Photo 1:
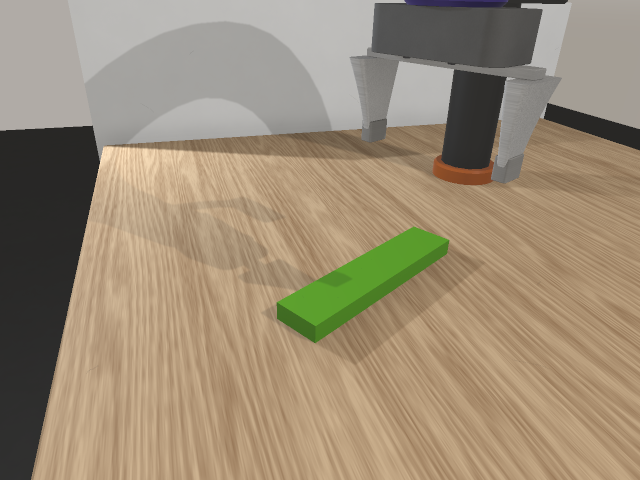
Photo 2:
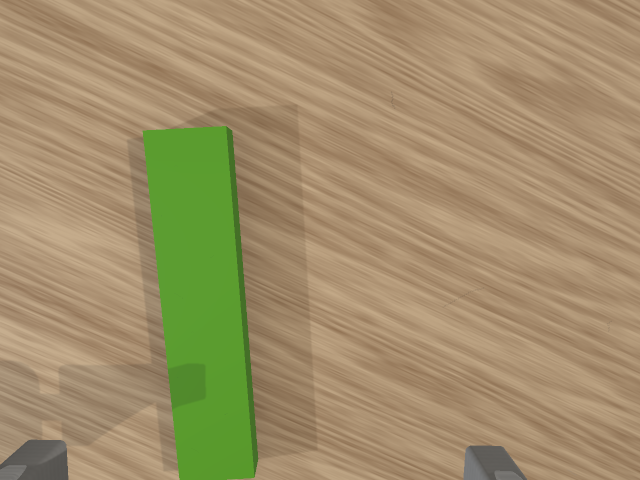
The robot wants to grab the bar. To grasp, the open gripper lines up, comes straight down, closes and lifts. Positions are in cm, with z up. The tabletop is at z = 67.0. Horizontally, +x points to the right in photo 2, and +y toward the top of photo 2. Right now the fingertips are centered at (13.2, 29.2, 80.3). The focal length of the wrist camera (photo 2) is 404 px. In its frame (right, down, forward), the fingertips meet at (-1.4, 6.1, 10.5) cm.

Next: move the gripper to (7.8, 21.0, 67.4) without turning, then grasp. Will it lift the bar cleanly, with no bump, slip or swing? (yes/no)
yes

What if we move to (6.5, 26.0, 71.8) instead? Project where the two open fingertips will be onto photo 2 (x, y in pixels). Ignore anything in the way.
(39, 412) and (254, 415)

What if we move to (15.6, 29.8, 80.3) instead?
(162, 452) and (555, 457)
